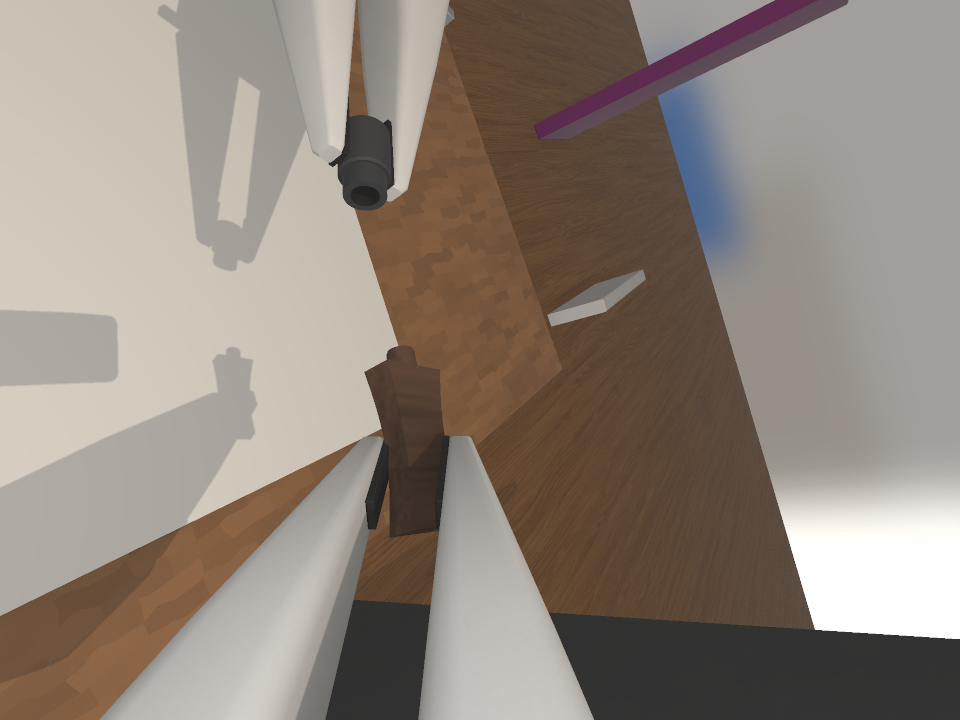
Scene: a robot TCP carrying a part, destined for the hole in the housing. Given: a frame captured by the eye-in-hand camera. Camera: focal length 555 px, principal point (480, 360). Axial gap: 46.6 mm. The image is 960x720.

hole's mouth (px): (365, 196)
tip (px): (399, 350)
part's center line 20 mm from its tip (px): (412, 423)
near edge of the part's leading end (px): (400, 345)
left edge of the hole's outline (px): (350, 195)
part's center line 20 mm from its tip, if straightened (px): (403, 422)
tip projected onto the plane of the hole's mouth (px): (393, 210)
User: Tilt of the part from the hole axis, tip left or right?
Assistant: left
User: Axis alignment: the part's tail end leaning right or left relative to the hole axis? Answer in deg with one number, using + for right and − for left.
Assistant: 6.9
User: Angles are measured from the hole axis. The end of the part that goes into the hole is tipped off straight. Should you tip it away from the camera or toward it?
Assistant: away
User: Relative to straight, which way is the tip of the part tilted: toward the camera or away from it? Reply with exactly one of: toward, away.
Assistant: toward
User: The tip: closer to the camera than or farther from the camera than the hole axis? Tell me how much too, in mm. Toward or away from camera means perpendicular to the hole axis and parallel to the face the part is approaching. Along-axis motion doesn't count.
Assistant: 6 mm farther
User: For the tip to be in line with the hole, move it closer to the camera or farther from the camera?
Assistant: closer
